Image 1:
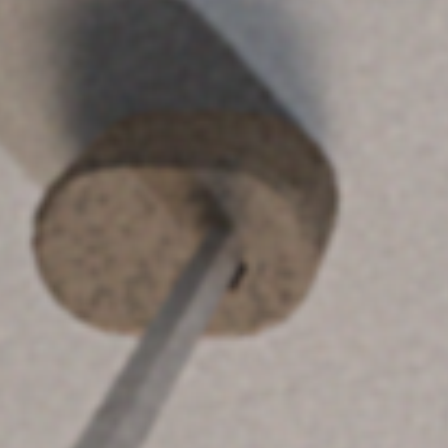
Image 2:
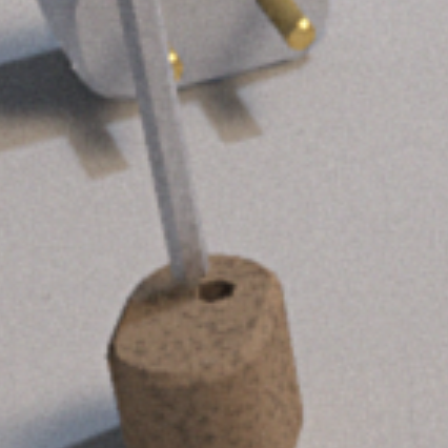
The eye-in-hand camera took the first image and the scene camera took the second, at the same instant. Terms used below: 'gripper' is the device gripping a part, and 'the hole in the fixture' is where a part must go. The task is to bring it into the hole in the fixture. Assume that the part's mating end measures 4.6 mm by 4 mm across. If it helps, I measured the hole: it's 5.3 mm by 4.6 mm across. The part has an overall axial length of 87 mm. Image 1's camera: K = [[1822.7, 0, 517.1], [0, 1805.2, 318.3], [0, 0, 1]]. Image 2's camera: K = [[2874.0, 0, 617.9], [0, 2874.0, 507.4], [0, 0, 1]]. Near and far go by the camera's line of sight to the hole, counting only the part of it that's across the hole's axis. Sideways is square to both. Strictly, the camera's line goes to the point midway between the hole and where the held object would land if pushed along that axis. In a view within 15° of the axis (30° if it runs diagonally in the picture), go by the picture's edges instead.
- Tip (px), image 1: [223, 247]
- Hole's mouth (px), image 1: [220, 267]
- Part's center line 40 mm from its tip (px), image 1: [128, 412]
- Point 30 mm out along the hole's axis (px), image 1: [154, 384]
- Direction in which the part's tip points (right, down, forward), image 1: [0.02, -0.33, 0.94]
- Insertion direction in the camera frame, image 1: [0.02, -0.33, 0.94]
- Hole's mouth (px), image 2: [214, 290]
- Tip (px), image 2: [191, 272]
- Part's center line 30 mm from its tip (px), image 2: [145, 38]
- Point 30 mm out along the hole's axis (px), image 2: [170, 57]
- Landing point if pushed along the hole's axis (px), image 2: [194, 287]
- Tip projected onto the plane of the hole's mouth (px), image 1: [227, 241]
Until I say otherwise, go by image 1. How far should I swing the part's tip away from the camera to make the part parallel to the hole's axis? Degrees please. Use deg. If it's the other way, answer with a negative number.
0
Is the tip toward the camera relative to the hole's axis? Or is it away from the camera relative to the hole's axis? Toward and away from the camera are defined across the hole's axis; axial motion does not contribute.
Toward
